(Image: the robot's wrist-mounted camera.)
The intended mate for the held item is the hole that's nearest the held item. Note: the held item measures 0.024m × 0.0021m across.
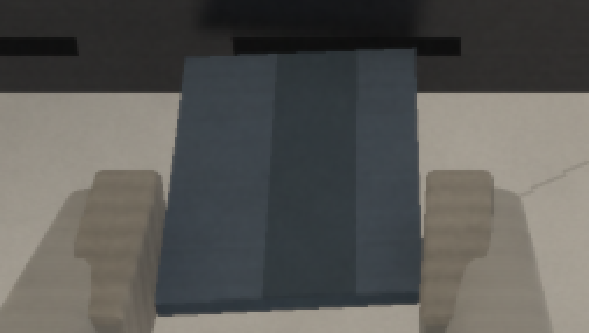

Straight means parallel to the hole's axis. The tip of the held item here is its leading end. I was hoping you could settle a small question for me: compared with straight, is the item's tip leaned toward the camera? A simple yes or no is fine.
Yes
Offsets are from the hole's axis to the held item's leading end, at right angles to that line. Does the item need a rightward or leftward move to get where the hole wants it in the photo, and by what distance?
Rightward, 5 mm
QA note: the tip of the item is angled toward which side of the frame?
Left
